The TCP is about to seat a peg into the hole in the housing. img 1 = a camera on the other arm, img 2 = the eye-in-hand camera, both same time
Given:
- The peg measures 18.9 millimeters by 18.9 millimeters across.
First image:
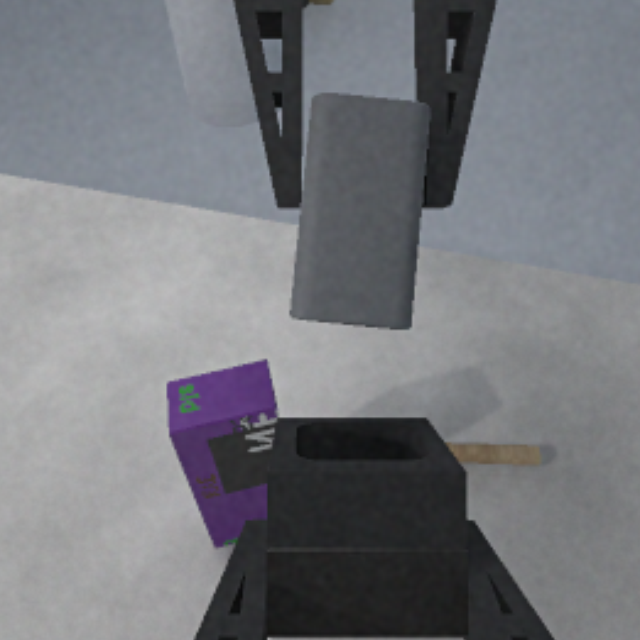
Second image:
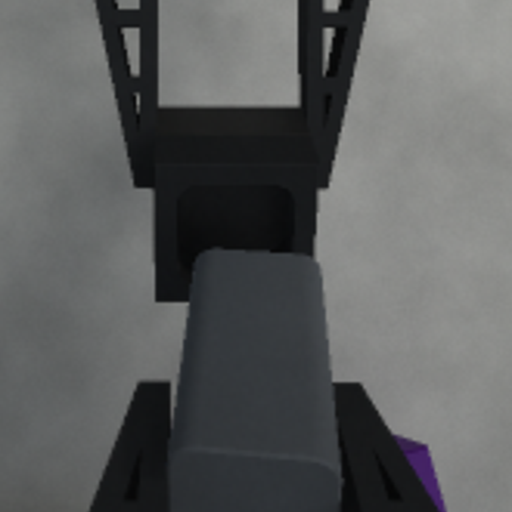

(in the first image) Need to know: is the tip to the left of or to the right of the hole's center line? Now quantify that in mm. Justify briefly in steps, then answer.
Tip at [347, 320], hole at [358, 439]
Gap along the axis ≈ 20.0 mm
Pushed straight in, it lands at [347, 443]
Its miss has a component of 10.7 px to the left
Scale that way ≈ 6.09 px/mm
Offset = 10.7 / 6.09 = 1.8 mm
=> Left, 1.8 mm
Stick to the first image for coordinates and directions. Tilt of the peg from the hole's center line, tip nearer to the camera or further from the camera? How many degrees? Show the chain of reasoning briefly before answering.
If it were straight, the peg would be seen about 84° from end-on
It's seen about 86° from end-on
Its back end leans 86 - 84 = 2° further from the camera, so its tip points nearer to the camera
=> Nearer, 2°
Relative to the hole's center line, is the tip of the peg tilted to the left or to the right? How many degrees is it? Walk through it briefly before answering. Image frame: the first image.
Tip at [347, 320]
30 mm back along its center line: [364, 141]
If it were straight, that would be at [346, 139]
The difference has a component of 17.7 px to the right
At about 6.0 px/mm, that's 17.7 / 6.0 = 2.9 mm
Its back end leans asin(2.9 / 30) = 6° that way, so its tip points to the left
=> Left, 6°
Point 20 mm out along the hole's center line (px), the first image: [358, 319]
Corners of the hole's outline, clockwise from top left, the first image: [296, 422], [410, 422], [433, 460], [294, 460]
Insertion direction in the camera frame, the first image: [0.00, 1.00, -0.04]
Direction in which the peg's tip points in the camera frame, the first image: [-0.10, 0.99, -0.07]
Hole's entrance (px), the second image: [235, 236]
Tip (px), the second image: [256, 301]
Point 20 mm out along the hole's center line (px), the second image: [243, 312]
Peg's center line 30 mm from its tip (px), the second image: [252, 476]
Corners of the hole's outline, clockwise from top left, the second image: [176, 184], [296, 184], [291, 285], [176, 285]
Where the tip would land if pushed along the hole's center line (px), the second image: [246, 226]
